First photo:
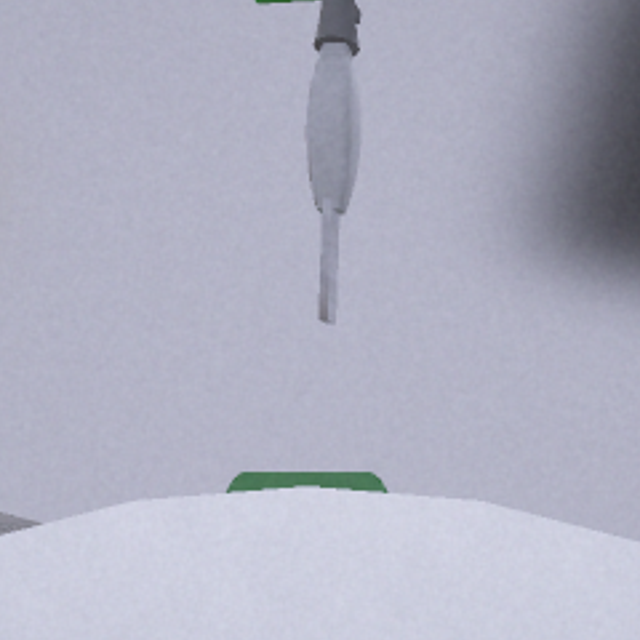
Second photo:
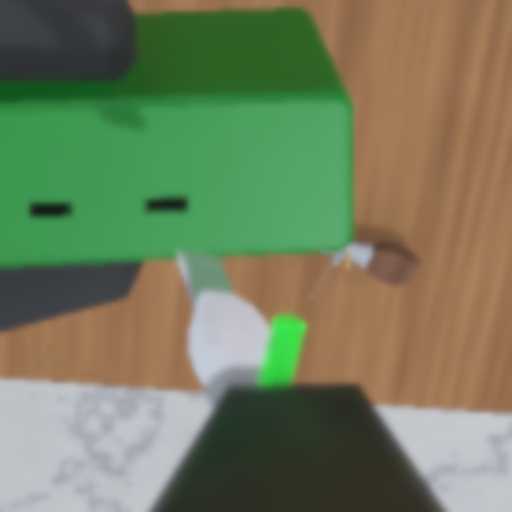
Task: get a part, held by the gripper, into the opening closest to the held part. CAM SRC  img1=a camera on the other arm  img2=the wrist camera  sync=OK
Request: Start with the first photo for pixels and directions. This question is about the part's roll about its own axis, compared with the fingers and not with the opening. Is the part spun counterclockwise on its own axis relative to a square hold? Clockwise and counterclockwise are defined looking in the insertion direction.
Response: no

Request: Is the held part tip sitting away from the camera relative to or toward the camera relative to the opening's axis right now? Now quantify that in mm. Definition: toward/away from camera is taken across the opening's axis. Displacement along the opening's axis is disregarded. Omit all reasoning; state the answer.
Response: 3 mm away

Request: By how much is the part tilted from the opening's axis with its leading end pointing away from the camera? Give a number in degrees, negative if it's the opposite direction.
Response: -6

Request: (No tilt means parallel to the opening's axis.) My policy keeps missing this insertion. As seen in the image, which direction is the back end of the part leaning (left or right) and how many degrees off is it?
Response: Right, 2 degrees

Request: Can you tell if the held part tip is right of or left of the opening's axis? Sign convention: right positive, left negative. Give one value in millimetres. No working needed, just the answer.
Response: 0

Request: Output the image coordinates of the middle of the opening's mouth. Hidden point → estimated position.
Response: (330, 489)

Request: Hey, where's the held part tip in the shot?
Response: (327, 322)

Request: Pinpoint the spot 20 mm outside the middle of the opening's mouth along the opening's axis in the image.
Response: (330, 298)

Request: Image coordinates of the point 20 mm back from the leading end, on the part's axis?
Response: (333, 137)

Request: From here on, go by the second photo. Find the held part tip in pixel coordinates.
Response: (198, 257)

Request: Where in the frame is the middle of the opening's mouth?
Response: (166, 204)

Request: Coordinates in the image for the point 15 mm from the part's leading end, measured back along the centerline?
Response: (221, 319)

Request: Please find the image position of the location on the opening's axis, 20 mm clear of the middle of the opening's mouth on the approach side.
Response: (169, 269)

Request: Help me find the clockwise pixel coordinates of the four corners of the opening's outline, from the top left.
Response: (145, 198), (187, 196), (188, 211), (146, 212)

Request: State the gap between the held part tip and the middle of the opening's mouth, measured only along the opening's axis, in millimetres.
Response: 18

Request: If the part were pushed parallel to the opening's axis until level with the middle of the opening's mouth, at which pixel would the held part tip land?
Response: (193, 201)

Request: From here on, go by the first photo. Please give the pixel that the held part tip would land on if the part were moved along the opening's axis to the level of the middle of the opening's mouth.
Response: (327, 486)
